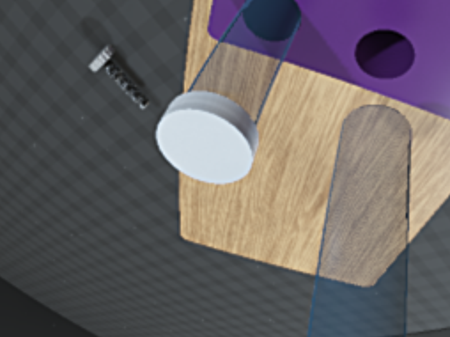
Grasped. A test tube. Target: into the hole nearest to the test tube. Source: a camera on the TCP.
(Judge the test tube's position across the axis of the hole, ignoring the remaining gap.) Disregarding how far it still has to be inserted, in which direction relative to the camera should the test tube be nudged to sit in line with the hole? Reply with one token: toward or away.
toward

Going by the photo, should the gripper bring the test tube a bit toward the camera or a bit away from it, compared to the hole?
A bit toward the camera, 3 mm.

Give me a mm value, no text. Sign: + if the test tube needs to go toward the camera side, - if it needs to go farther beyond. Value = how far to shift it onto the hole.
3
